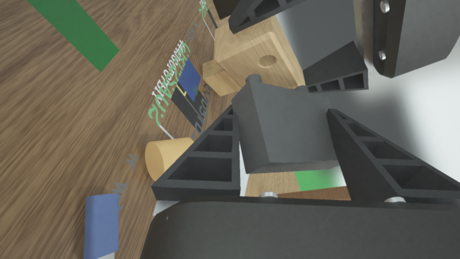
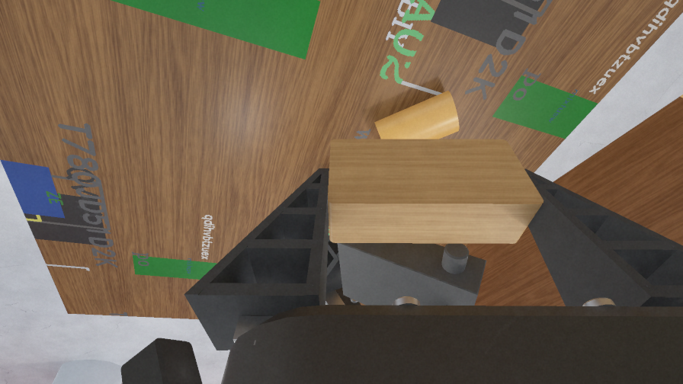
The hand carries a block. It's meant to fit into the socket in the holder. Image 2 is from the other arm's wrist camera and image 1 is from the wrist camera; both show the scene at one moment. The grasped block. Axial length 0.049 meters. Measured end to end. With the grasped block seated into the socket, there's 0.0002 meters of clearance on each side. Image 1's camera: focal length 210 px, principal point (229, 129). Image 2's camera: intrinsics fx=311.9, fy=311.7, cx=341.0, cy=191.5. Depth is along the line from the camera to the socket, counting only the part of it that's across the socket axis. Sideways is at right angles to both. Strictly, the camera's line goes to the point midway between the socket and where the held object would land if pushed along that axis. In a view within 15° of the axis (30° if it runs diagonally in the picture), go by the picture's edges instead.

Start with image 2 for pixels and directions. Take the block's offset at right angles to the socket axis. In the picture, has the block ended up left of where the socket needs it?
Yes

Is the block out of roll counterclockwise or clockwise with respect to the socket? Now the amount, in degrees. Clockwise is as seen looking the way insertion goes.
29° counterclockwise

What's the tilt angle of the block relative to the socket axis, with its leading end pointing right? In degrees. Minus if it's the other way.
-6

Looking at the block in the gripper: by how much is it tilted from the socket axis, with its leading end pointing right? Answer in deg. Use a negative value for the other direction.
-6

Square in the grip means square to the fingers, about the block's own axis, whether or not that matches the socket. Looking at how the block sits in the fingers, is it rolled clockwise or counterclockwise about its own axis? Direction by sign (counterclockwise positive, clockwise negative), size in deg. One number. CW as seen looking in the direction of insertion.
-28

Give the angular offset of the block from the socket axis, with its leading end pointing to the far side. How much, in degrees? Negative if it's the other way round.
5

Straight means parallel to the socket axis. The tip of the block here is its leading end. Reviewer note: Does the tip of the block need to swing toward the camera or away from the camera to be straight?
The tip needs to swing 5° toward the camera.
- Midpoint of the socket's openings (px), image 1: (279, 79)
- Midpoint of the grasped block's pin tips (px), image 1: (278, 83)
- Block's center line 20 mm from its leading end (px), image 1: (287, 114)
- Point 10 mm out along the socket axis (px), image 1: (281, 93)
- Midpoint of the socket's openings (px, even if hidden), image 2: (420, 225)
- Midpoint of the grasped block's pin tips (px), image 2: (409, 234)
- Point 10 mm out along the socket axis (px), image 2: (415, 241)
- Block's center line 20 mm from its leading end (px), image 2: (406, 266)
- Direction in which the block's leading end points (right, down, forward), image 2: [-0.07, -0.79, -0.61]
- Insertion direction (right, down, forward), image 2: [0.00, -0.70, -0.71]
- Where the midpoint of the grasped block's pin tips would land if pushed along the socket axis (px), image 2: (411, 225)
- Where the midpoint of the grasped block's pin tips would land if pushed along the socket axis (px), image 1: (277, 76)
